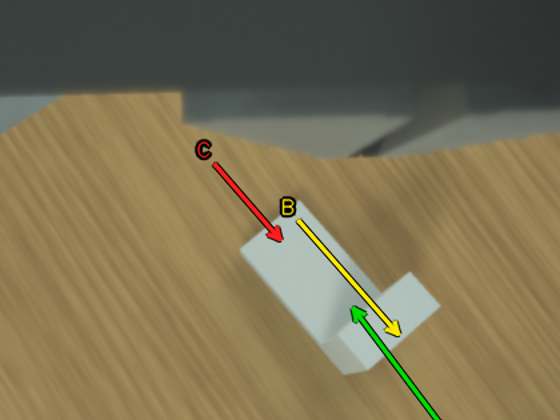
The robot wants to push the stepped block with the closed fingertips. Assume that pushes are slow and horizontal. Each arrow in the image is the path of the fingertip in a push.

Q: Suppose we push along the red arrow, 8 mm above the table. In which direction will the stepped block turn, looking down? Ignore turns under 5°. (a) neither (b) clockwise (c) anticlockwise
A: a
